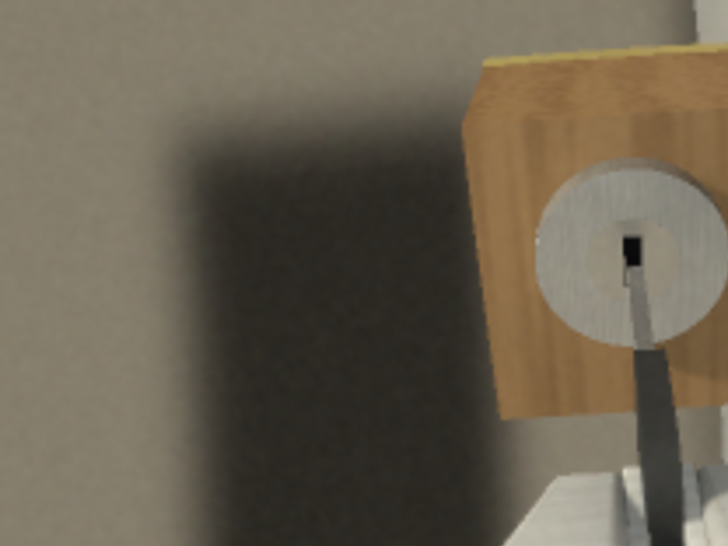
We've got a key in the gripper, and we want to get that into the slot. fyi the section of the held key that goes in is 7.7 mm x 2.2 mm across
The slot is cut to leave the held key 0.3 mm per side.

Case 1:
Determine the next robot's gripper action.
It's lined up and straight, so slide it straight in.
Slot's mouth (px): (633, 261)
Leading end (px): (634, 281)
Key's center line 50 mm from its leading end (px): (662, 527)
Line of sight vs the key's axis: 28°
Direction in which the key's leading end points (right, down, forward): [0.00, -0.44, 0.90]
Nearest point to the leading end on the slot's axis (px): (636, 281)
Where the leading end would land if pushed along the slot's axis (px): (632, 261)
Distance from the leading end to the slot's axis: 0.2 mm
